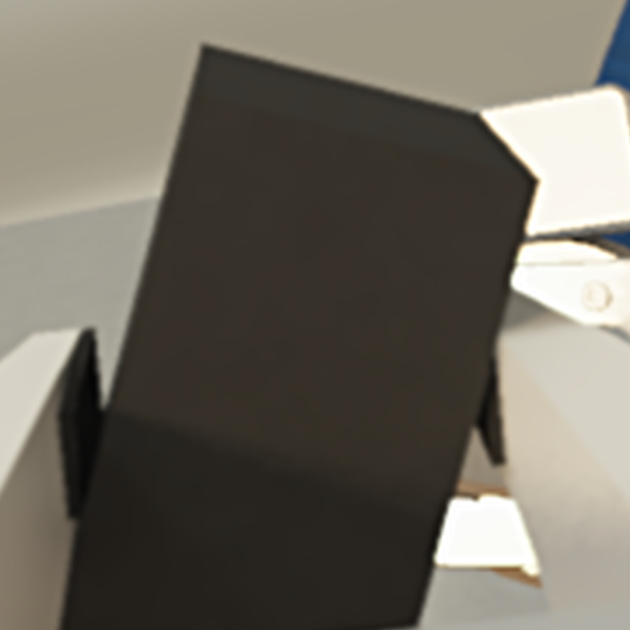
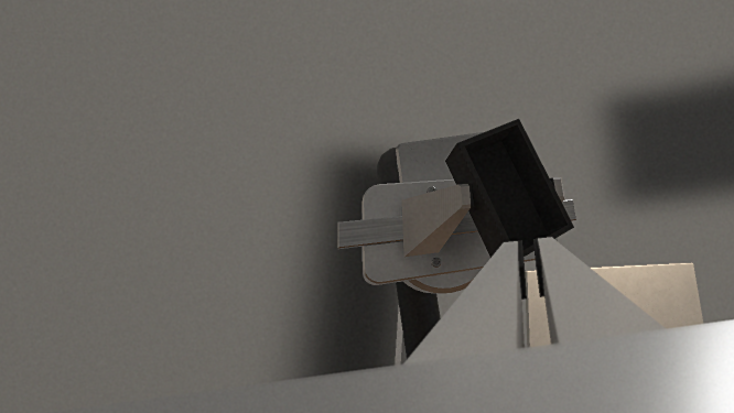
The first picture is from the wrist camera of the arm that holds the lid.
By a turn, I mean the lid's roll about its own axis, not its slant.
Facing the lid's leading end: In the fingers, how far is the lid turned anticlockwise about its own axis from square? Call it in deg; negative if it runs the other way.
20

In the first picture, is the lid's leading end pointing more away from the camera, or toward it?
Away

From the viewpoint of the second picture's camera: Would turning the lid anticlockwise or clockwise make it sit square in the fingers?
Clockwise

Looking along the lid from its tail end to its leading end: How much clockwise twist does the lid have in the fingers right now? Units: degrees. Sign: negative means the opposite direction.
20

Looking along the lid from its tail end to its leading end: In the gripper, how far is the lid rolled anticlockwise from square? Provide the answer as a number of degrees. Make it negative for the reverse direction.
-20
